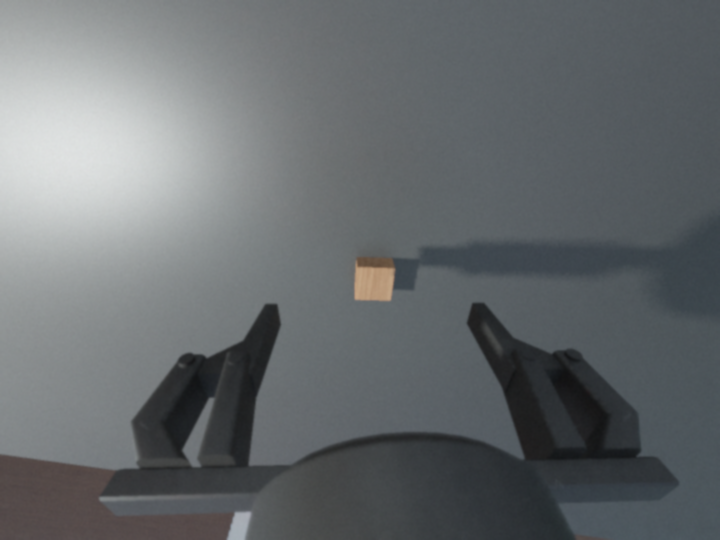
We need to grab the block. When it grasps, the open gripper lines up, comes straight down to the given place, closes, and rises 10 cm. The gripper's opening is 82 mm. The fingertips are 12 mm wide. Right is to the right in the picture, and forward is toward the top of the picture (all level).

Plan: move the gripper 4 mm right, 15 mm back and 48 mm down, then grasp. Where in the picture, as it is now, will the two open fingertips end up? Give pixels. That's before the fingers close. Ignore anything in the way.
[307, 283] and [441, 282]

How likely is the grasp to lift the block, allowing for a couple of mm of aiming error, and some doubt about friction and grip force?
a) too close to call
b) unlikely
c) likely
c

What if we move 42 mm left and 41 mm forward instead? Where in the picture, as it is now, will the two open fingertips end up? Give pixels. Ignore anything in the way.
[138, 223] and [375, 224]

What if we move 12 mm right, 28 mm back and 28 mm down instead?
[320, 321] and [461, 320]
